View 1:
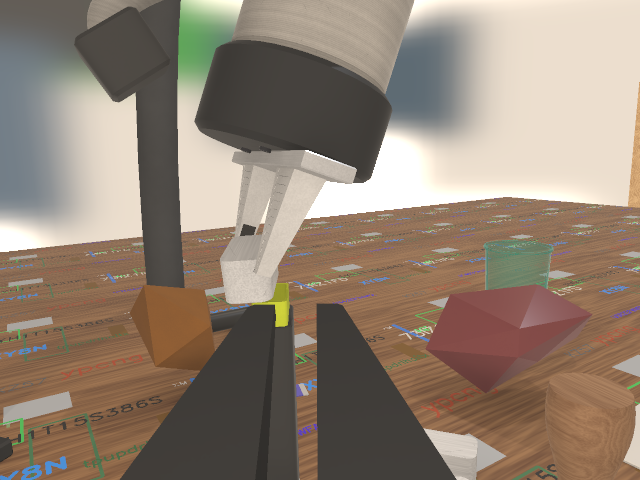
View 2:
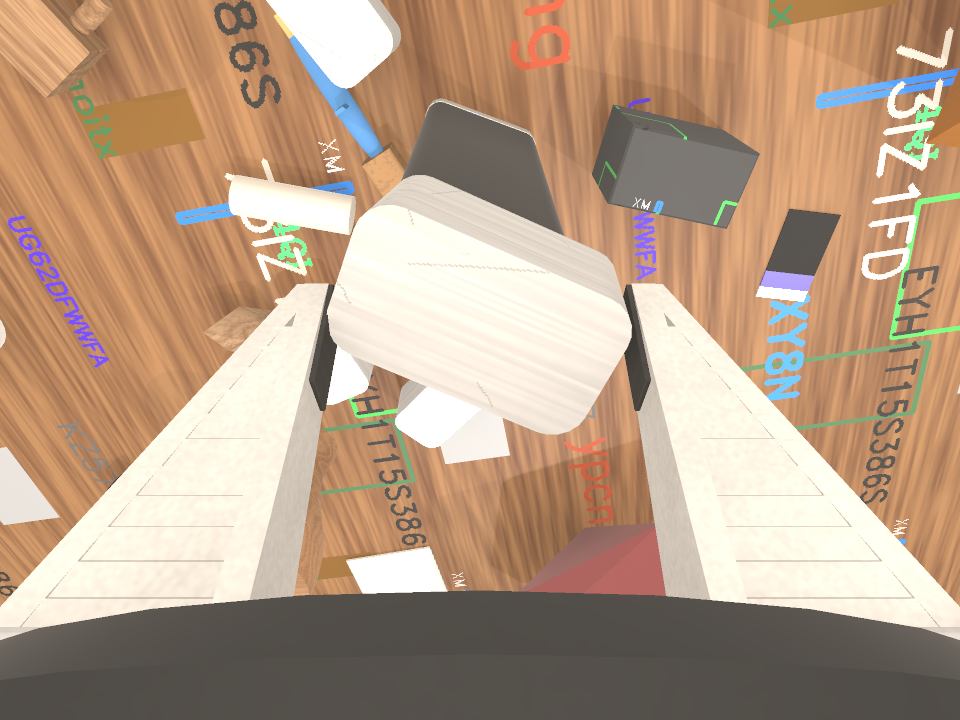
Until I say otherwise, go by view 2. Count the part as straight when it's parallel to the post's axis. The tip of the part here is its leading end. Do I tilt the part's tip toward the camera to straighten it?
Yes.
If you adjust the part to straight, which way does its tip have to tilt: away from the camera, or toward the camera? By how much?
Toward the camera, 5.6 degrees
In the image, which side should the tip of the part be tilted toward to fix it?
Left
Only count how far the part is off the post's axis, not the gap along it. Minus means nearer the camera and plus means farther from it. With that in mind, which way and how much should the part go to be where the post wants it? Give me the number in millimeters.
+7.2 mm
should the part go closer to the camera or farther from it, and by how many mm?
farther from the camera, 7.2 mm
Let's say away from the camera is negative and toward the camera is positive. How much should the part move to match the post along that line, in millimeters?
-7.2 mm
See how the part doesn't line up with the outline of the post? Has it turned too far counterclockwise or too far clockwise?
clockwise
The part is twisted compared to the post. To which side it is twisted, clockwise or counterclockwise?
Clockwise
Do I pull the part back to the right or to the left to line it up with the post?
left
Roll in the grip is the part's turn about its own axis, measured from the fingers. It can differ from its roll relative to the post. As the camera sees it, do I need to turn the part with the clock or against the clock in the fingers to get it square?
against
